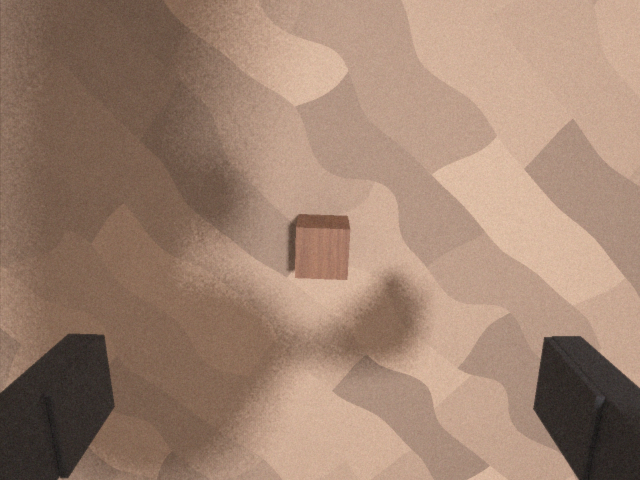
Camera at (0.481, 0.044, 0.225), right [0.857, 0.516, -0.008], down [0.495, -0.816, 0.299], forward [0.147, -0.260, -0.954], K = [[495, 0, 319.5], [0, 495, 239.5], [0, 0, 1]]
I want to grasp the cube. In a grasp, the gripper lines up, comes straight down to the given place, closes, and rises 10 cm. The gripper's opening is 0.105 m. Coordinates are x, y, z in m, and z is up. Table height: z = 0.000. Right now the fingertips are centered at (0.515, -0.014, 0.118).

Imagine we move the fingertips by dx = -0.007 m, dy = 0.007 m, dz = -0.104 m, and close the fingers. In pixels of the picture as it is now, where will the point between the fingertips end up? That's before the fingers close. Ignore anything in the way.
(318, 222)

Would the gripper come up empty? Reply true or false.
false

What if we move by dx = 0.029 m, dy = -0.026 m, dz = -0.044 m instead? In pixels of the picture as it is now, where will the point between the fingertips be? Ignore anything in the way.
(356, 396)

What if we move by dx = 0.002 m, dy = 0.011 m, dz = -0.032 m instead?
(348, 287)
